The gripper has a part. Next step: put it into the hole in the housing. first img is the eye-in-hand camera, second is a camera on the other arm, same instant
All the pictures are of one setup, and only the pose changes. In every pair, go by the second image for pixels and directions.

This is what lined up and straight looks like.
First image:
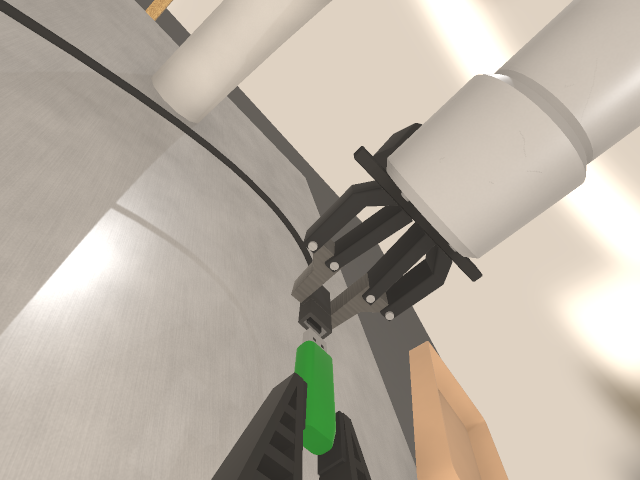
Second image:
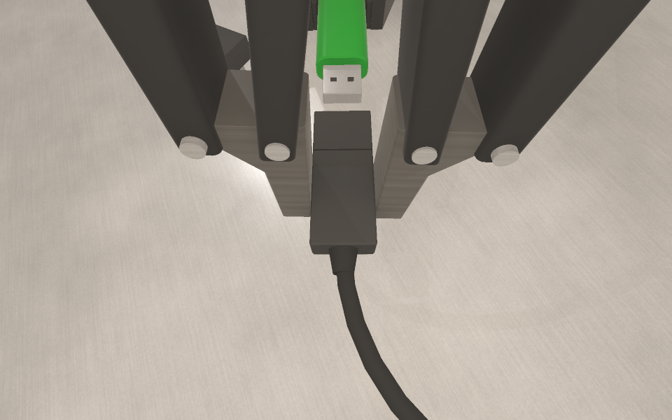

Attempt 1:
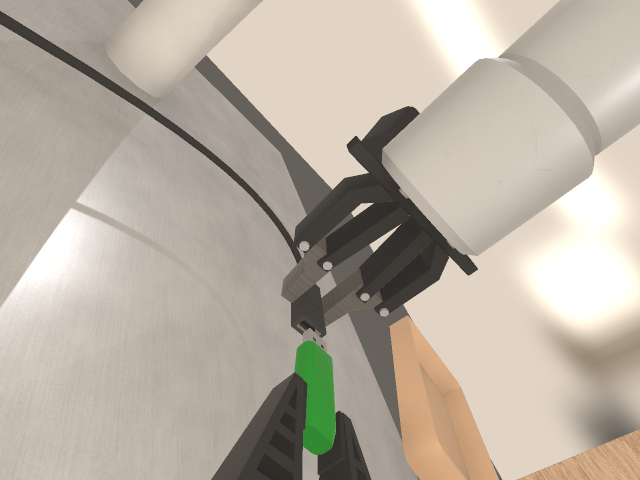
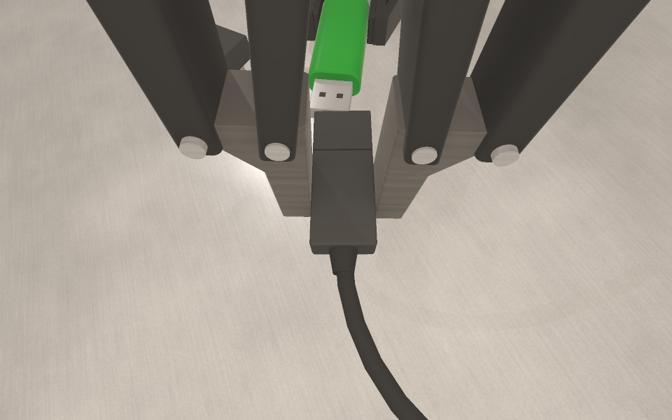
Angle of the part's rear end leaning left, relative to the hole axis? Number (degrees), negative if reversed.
-7
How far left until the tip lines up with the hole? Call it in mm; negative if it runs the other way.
-4.1
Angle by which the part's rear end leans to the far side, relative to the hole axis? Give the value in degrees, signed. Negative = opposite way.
0
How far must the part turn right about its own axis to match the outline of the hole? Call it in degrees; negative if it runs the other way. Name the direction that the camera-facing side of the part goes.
0
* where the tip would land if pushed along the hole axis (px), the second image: [328, 121]
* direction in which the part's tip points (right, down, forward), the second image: [-0.12, 0.91, -0.40]
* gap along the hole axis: 2.3 mm

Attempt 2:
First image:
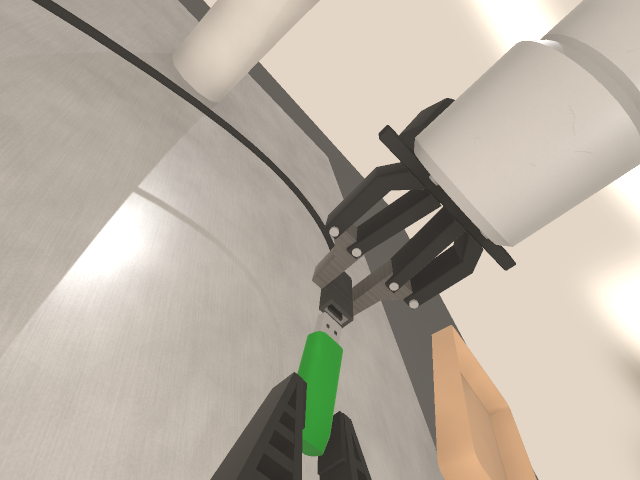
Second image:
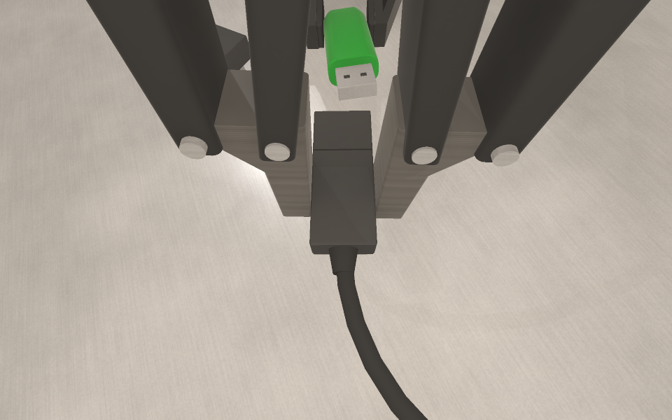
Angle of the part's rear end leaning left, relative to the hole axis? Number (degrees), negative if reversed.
5
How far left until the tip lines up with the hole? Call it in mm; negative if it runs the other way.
4.8
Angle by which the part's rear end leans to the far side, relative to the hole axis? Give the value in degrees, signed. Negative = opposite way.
14
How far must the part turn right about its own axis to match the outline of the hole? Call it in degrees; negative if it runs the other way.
4
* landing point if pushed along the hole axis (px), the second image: [358, 118]
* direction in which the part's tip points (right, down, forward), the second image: [0.07, 0.78, -0.62]
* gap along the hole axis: 10.3 mm
